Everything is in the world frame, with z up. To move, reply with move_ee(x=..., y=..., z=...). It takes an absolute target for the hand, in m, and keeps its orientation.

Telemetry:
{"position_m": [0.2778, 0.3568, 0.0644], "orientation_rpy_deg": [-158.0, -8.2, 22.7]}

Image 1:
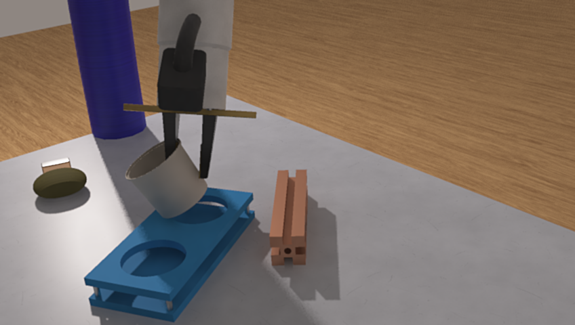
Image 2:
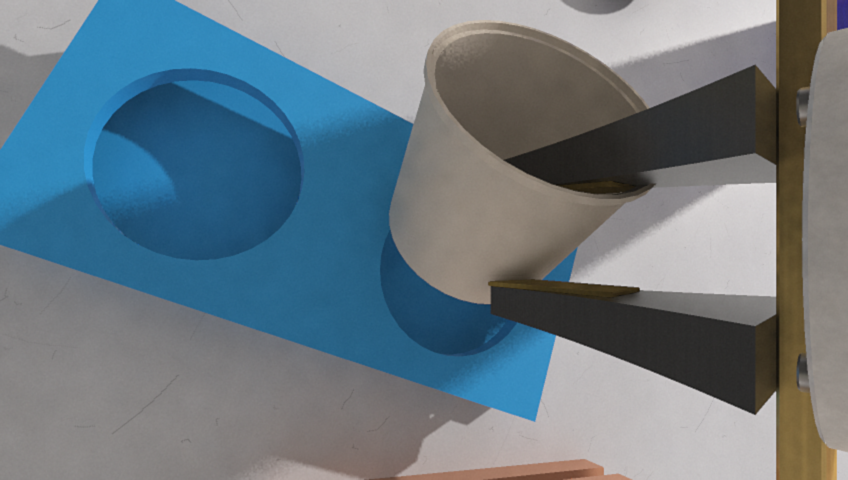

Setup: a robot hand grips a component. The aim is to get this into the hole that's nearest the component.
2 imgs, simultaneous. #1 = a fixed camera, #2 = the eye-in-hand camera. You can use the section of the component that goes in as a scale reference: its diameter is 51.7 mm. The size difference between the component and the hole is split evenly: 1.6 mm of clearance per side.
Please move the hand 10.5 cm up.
move_ee(x=0.2778, y=0.3568, z=0.1694)
